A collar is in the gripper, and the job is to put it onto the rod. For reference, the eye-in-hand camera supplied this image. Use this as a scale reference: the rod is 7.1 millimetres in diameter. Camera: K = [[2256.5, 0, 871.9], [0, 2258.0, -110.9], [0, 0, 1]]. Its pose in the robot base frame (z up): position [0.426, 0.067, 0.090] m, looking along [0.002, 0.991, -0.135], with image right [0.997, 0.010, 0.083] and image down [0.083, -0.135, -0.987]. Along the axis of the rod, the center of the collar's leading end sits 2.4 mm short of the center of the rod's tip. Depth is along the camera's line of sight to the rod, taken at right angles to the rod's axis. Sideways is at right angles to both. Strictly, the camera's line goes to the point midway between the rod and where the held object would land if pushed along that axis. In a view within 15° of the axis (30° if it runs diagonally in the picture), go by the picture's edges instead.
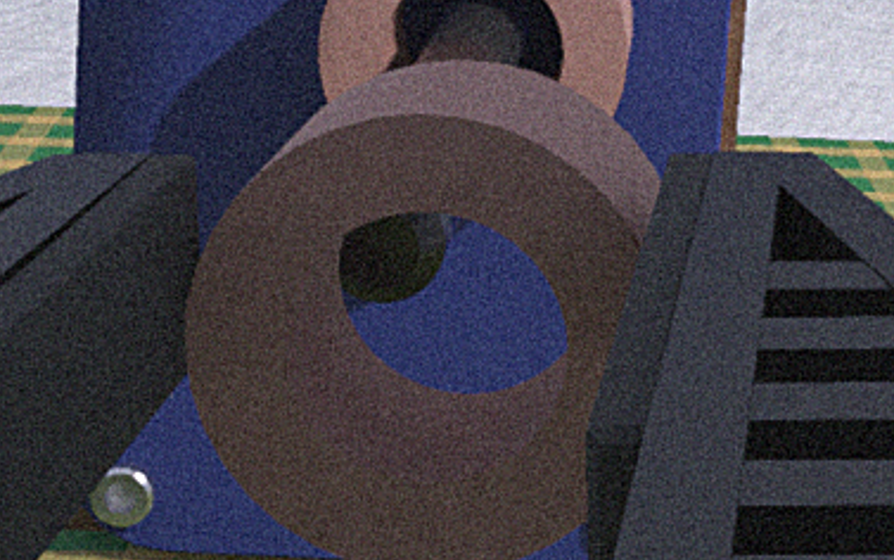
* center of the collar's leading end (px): (466, 271)
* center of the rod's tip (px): (379, 250)
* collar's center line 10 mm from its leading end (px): (433, 334)
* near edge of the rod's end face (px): (394, 213)
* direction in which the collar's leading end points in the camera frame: [-0.01, -0.15, 0.99]
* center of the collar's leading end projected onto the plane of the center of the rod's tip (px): (471, 258)
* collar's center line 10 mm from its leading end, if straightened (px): (446, 332)

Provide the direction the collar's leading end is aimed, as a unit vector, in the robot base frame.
[-0.02, 1.00, 0.02]

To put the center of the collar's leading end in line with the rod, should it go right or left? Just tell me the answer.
left

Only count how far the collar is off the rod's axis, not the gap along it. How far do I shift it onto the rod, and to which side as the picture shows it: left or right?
4.9 mm to the left

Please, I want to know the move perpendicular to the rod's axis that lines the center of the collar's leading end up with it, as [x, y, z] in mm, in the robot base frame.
[-5.1, -0.4, 0.2]

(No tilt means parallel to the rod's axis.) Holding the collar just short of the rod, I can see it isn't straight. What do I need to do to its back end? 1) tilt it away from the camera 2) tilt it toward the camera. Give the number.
2

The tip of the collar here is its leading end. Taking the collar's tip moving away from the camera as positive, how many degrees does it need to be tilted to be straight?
2°

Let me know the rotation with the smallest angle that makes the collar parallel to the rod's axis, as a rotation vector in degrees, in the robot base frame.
[-1, 0, 4]
